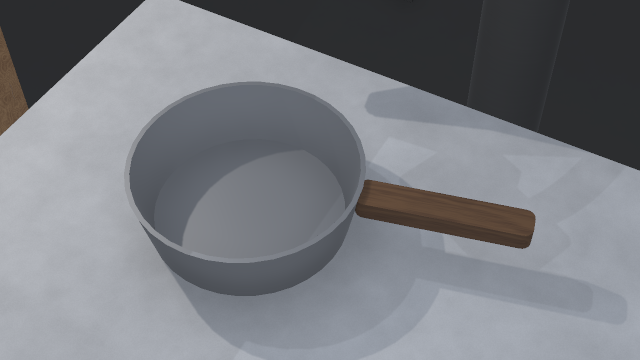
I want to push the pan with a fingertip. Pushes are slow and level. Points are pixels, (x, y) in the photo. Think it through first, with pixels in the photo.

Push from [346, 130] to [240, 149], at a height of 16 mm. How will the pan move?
Center of mass: [258, 198]
Looking along the push, its line passes 51 mm right of the center of mass.
Pushing on the right turns it counterclockwise.
Answer: It slides, and turns counterclockwise by about 30° (seen from above).
